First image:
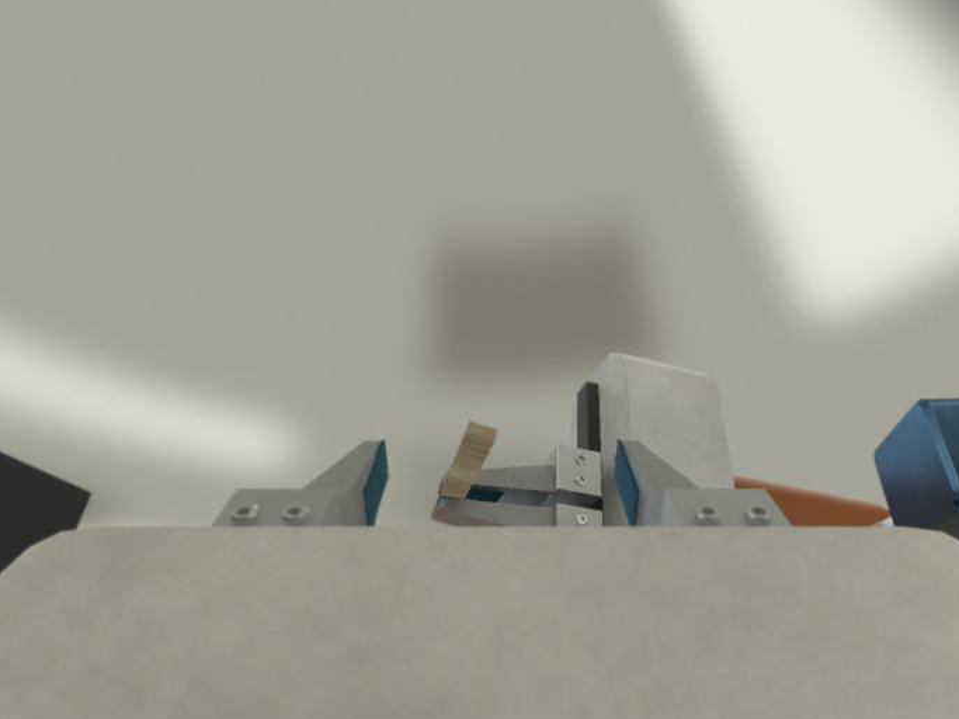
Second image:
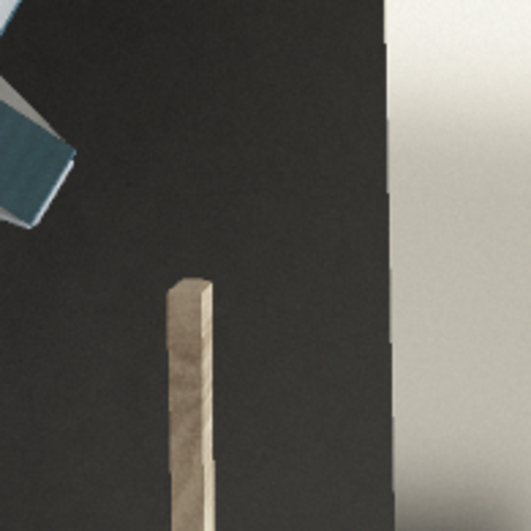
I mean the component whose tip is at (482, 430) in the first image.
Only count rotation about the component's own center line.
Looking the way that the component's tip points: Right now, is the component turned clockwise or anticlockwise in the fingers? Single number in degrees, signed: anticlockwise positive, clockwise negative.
+8
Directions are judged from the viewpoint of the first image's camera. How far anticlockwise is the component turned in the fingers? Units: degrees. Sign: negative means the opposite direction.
-8
